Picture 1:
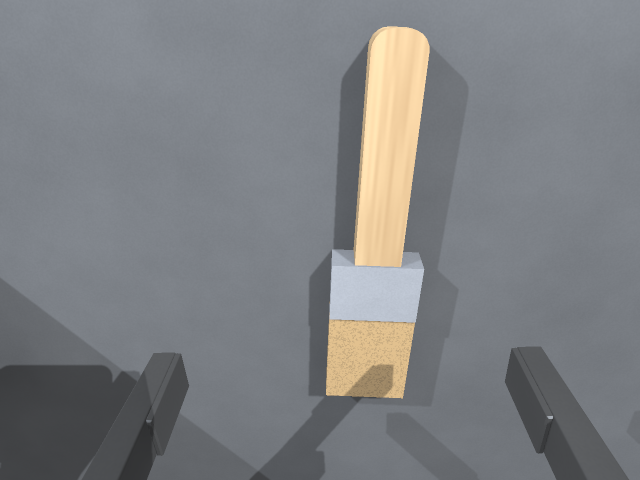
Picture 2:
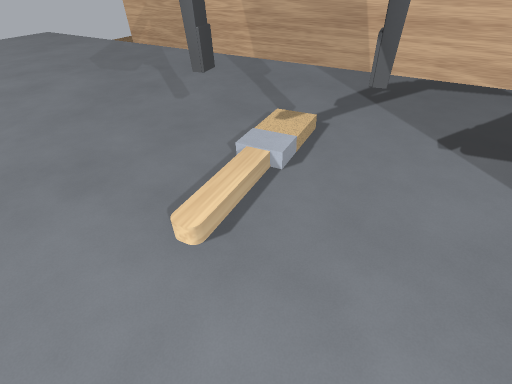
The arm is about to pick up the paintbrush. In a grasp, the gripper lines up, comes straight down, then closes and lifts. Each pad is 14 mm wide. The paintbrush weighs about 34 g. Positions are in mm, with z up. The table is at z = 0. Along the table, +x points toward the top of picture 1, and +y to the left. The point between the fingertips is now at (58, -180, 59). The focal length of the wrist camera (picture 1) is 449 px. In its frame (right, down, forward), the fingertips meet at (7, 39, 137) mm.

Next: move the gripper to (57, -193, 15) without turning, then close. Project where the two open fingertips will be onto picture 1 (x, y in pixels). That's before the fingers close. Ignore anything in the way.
(250, 290) and (502, 285)

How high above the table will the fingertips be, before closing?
15 mm

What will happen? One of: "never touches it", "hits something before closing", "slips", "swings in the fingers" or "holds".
never touches it
